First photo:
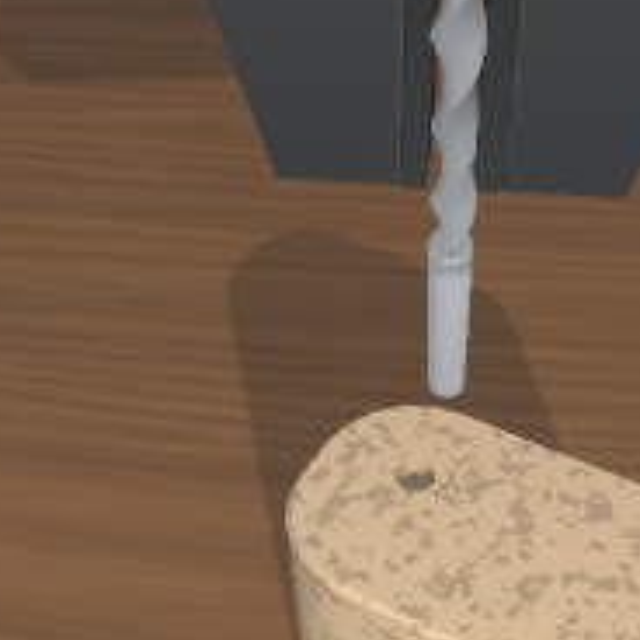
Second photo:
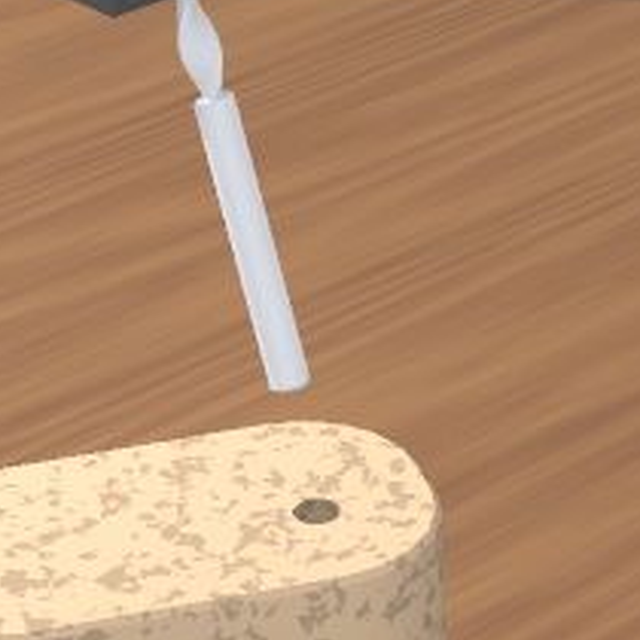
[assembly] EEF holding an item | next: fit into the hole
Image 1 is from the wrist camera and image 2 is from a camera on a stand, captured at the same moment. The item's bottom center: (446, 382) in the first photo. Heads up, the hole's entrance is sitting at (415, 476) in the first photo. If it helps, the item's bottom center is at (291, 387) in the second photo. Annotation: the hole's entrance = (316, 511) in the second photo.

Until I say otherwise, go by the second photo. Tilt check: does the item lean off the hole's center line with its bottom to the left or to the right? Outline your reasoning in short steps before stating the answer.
Bottom at (291, 387)
20 mm back along its center line: (222, 132)
If it were straight, that would be at (279, 146)
The difference has a component of 56.9 px to the left
At about 13.74 px/mm, that's 56.9 / 13.74 = 4.1 mm
Its top leans asin(4.1 / 20) = 12° that way, so its bottom points to the right
=> Right
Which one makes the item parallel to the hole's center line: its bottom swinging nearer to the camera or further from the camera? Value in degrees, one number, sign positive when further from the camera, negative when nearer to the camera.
17
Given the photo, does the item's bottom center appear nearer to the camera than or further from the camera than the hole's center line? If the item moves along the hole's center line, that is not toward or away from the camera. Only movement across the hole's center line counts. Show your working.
The second photo: bottom at (291, 387), hole at (316, 511)
The first photo: bottom at (446, 382), hole at (415, 476)
Let g be the gap along the axis, d the offset away from the second photo's camera, and s the offset to the right in the second photo
s ≈ -1.5 mm
In the second photo it looks 9.4 mm out along the axis: 0.84 g + 0.54 d = 9.4
In the first photo it looks 8.2 mm out along the axis: 0.64 g - 0.59 d + 0.5 s = 8.2
Solving: g = 12.3 mm, d = -1.8 mm
=> Nearer
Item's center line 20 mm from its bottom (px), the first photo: (450, 264)
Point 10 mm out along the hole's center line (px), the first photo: (418, 403)
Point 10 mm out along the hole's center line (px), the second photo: (311, 400)
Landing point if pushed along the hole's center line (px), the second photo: (298, 525)
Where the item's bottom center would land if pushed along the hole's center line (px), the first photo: (440, 473)
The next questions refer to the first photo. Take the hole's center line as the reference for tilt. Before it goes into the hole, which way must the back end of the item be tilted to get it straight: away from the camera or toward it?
The back end must be tilted 20° away from the camera.
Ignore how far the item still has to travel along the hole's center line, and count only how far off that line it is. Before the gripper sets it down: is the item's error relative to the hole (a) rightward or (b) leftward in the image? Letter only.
a
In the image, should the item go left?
Yes
